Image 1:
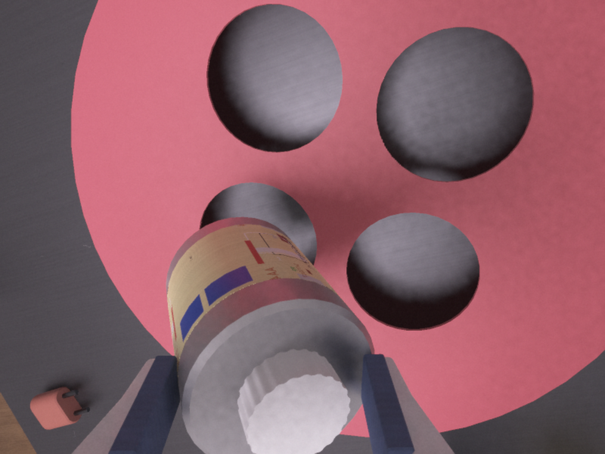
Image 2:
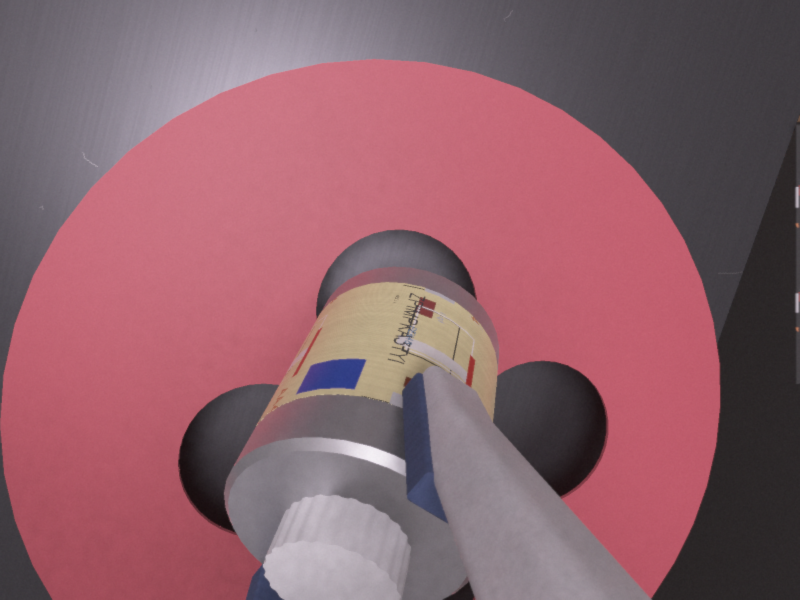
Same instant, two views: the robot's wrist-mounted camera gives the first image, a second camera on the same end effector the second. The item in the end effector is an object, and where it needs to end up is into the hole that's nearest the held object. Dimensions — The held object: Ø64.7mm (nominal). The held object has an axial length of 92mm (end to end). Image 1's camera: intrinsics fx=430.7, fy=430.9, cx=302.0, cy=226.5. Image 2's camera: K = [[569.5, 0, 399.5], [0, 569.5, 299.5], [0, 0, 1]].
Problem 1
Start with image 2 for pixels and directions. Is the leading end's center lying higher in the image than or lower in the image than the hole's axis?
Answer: lower
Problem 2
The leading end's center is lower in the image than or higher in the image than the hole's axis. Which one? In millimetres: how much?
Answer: 4 mm lower
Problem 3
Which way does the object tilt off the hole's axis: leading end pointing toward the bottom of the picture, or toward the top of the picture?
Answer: up
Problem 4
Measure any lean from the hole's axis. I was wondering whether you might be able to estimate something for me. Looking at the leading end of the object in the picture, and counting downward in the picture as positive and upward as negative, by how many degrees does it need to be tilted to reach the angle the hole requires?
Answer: +24.5°
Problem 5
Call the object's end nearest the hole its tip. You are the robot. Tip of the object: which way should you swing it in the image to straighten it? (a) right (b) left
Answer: b
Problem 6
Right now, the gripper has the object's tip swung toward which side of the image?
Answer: Right
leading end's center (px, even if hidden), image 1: (236, 279)
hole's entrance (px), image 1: (256, 242)
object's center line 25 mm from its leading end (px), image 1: (248, 305)
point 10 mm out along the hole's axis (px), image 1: (251, 248)
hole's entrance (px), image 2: (398, 311)
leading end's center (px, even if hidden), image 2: (408, 342)
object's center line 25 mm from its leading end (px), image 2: (393, 389)
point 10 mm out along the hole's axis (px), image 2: (401, 315)
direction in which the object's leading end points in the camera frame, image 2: [0.20, -0.54, 0.82]
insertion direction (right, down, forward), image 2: [-0.14, -0.14, 0.98]
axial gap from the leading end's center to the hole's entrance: 47 mm
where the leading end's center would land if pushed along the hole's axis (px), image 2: (391, 319)
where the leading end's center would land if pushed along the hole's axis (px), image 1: (264, 243)
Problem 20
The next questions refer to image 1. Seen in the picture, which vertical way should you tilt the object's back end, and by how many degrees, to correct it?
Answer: Up, 1.7°
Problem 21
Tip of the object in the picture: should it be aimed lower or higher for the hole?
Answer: lower
